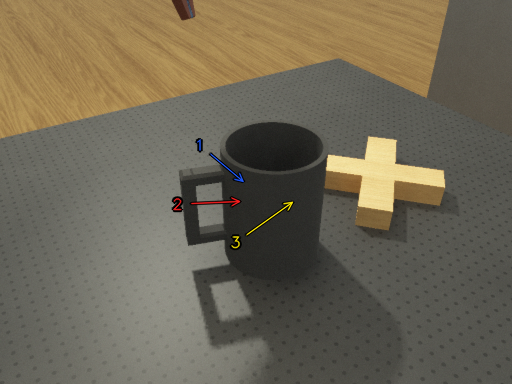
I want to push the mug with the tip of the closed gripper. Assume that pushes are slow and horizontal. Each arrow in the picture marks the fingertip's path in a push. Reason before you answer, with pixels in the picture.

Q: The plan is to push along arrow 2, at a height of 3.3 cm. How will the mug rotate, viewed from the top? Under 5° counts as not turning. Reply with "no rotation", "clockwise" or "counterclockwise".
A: Center of mass: [263, 207]
Path: [191, 203] to [239, 201]
Looking along the push, its line passes 1.6 cm left of the center of mass.
Pushing on the left turns it clockwise.
Answer: clockwise
